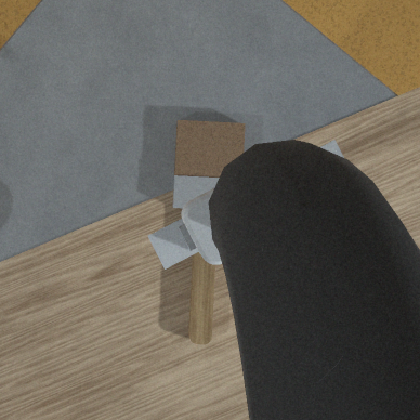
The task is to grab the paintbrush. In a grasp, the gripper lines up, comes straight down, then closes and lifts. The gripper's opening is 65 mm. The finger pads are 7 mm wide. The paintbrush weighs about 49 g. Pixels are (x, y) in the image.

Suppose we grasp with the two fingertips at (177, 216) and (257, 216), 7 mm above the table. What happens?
It's held firmly, and lifts cleanly.
